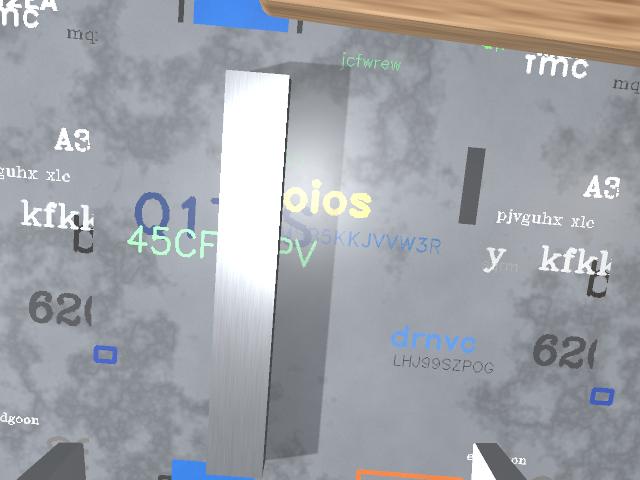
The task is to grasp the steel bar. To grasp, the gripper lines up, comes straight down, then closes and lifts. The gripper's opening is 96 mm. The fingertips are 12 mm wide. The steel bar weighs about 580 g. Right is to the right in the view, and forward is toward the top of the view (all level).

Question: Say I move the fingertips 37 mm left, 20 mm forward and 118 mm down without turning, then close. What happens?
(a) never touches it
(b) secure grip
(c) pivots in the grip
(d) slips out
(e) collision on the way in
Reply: b

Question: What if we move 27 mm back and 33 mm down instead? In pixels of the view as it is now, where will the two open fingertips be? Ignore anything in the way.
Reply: [137, 478] and [438, 478]

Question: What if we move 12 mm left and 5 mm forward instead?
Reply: [34, 441] and [424, 442]

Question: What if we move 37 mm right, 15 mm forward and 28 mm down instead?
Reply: [247, 361] and [572, 361]

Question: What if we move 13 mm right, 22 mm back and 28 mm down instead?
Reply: [172, 474] and [483, 474]

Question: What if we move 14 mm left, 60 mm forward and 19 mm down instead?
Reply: [48, 211] and [408, 212]

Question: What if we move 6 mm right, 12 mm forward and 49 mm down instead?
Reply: [165, 344] and [449, 344]

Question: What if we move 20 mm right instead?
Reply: [164, 461] and [551, 462]
